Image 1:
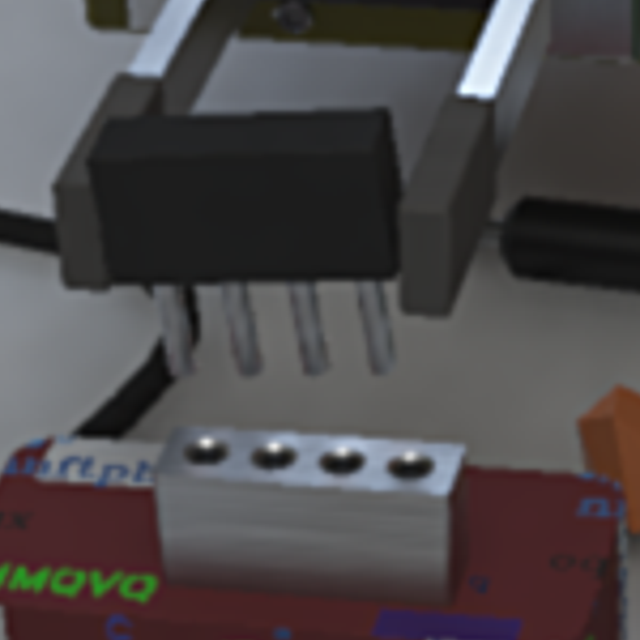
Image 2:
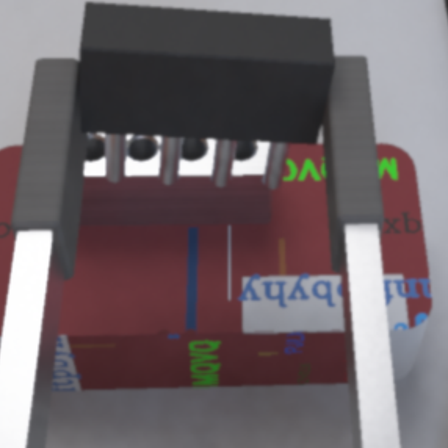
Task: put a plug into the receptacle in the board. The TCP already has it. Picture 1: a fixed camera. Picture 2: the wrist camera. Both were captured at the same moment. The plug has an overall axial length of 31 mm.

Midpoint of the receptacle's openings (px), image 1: (308, 459)
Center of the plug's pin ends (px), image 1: (283, 369)
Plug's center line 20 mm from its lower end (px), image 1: (254, 220)
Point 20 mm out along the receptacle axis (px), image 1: (297, 305)
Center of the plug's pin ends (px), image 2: (195, 177)
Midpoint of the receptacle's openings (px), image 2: (166, 147)
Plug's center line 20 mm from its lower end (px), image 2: (204, 89)
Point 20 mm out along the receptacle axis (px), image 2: (160, 69)
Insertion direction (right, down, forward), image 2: [-0.07, 0.62, 0.78]
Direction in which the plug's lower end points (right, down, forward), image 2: [-0.15, 0.67, 0.73]
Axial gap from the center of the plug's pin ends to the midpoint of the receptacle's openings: 5.8 mm
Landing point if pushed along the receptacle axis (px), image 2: (196, 198)
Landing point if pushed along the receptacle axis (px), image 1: (286, 412)

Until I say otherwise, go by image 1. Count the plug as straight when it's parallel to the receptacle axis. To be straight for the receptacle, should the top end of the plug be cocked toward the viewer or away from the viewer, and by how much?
Away from the viewer, 2°

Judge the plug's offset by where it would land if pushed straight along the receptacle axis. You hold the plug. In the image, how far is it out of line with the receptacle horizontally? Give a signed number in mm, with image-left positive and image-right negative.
+2.1 mm

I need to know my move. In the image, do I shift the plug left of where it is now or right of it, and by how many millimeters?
Right of it, 2.1 mm

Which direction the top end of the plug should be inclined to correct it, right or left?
It should be inclined to the right.

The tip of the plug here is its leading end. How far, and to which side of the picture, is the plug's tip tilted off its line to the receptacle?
6° to the right

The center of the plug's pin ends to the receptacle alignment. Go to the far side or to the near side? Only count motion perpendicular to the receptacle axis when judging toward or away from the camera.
Near side

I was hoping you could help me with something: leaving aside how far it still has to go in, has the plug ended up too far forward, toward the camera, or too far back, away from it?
back

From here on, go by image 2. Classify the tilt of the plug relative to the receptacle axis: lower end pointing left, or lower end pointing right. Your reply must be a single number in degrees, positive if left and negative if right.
5

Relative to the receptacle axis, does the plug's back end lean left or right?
Right
